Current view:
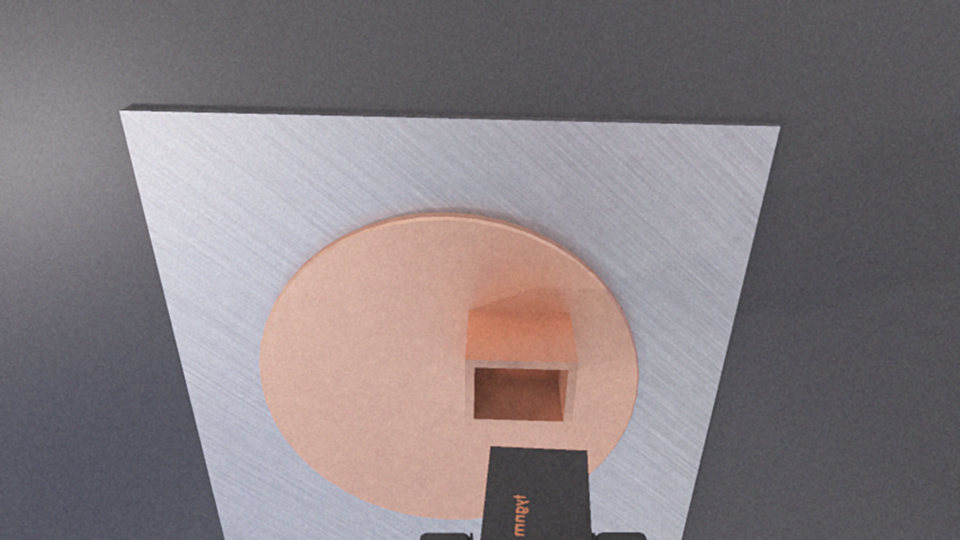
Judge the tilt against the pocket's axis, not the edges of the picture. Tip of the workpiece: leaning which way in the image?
Right

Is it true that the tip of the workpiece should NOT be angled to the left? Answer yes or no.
no

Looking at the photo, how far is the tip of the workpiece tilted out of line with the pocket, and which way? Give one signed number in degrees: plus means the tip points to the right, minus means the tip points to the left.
4°

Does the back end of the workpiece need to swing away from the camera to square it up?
No

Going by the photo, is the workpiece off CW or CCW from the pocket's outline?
It's off 3° CCW.

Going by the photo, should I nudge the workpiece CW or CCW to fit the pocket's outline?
Nudge it 3° CW.

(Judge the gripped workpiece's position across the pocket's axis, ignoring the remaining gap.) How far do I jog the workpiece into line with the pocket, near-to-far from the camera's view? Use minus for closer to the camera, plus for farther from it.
-6.5 mm

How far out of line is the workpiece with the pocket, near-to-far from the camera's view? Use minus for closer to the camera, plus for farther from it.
+6.5 mm

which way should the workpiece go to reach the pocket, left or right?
left

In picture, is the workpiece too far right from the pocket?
Yes

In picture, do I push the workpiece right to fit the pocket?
No
